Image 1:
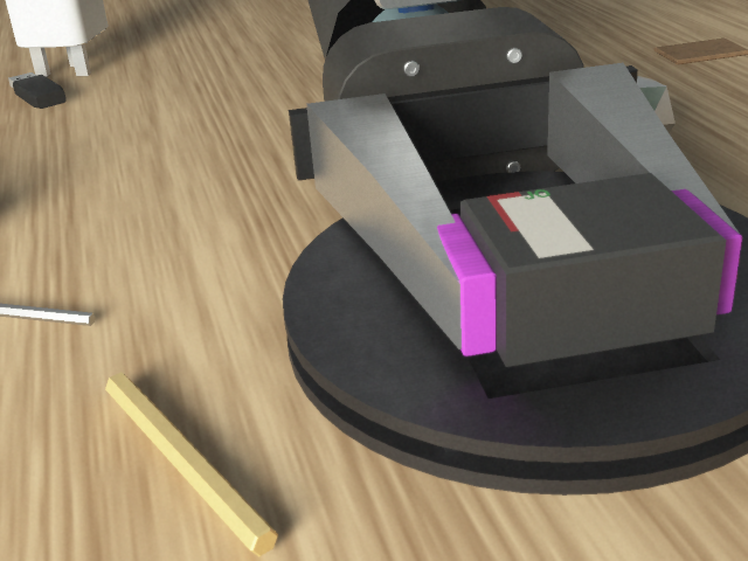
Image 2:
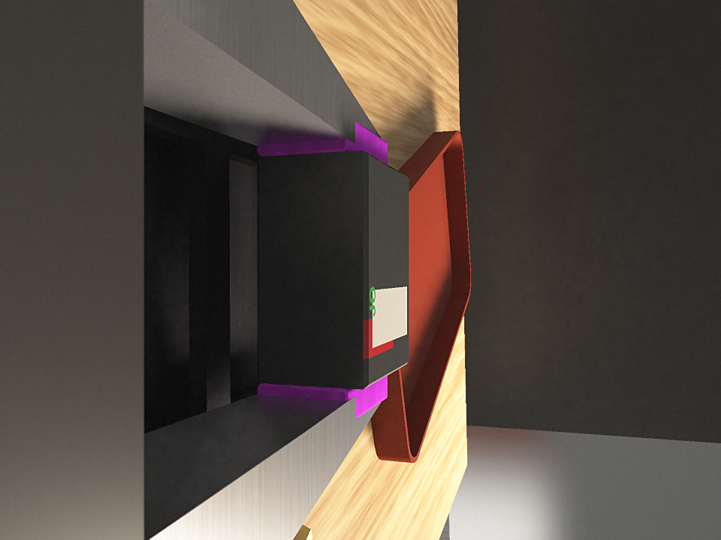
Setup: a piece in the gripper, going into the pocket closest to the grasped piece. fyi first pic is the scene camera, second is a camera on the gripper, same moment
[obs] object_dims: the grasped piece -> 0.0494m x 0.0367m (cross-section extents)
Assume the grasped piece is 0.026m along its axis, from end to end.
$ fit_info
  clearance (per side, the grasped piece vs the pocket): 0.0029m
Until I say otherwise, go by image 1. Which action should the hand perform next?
It's lined up and straight, so push it straight in.

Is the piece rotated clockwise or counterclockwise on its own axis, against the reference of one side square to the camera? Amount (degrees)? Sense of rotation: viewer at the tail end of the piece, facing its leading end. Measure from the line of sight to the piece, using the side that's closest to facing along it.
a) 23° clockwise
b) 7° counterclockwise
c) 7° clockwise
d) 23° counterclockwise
d

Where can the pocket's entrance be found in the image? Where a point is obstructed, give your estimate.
(572, 329)

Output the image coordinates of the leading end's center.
(581, 311)

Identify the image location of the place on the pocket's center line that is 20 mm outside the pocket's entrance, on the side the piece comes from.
(575, 257)

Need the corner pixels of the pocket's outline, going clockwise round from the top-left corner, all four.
(441, 302), (641, 271), (720, 359), (488, 398)

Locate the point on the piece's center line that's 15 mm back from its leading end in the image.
(583, 257)

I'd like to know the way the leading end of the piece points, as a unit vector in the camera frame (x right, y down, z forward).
[0.07, 0.86, 0.51]

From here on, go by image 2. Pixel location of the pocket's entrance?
(273, 278)

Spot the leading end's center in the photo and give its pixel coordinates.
(290, 270)

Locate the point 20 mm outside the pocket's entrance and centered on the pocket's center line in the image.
(349, 278)

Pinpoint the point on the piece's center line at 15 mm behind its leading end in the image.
(347, 270)

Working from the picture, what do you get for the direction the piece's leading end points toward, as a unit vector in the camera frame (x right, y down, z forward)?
[-0.95, 0.00, 0.31]

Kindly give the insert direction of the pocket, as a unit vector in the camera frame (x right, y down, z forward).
[-0.95, 0.00, 0.31]

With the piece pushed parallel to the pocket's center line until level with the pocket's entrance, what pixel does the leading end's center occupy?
(272, 270)

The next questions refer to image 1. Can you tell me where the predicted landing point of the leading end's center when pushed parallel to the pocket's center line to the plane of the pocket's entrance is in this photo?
(580, 327)

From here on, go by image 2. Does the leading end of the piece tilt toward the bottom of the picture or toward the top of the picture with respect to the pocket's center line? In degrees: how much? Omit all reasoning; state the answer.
0°
